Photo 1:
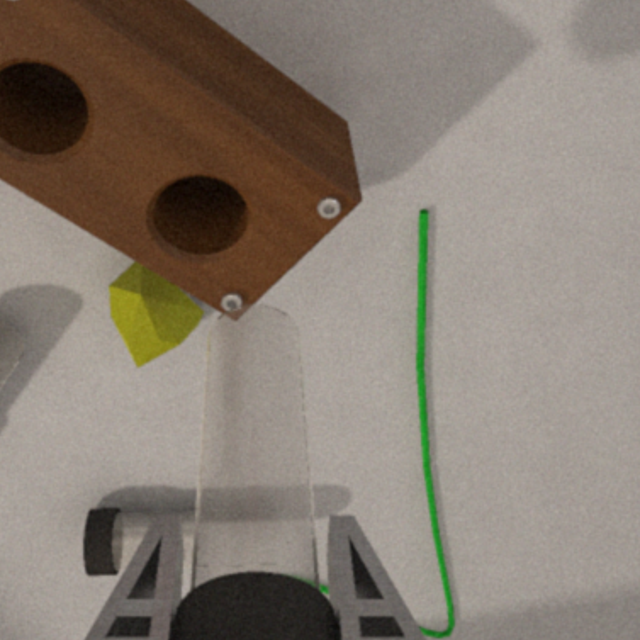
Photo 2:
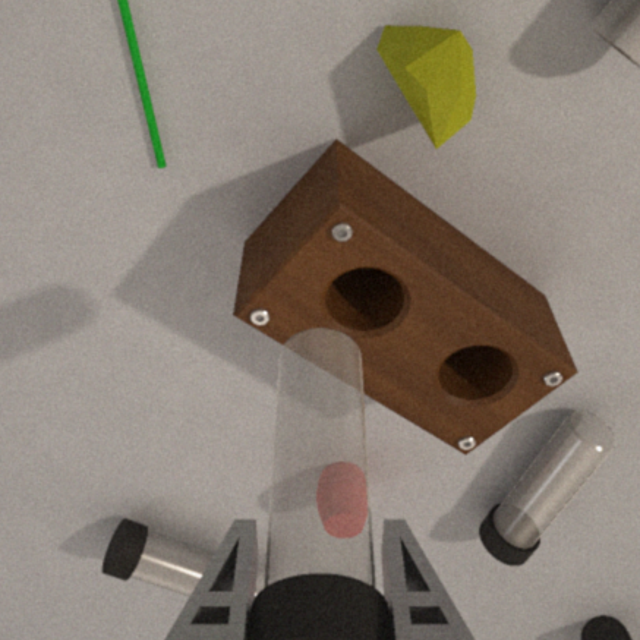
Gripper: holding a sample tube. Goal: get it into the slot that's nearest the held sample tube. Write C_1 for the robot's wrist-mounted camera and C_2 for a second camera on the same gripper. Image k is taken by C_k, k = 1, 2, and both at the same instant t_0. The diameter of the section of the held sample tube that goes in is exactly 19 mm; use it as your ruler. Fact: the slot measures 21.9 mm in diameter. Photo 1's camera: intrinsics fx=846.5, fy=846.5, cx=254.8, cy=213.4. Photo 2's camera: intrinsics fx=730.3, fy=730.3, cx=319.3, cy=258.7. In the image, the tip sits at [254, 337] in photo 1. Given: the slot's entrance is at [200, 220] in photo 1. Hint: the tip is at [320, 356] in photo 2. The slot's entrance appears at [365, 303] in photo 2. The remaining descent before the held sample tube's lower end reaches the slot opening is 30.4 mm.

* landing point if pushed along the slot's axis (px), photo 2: [320, 279]
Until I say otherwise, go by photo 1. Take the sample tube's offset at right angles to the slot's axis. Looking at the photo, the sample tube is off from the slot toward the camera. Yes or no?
No
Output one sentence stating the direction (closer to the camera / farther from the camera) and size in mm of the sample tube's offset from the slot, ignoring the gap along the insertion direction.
The sample tube is 7.3 mm farther from the camera.
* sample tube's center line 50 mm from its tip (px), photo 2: [320, 551]
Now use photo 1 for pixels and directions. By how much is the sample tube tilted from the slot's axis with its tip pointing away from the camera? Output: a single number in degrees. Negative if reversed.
+2
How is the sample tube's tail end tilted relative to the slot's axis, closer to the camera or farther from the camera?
closer
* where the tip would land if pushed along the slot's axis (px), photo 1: [254, 248]
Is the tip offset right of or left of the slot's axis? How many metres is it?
right, 0.0126 m
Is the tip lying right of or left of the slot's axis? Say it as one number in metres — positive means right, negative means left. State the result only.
+0.0126
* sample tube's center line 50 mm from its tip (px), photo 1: [255, 553]
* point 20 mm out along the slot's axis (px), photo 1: [195, 274]
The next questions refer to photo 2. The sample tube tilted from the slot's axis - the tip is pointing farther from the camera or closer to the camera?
closer
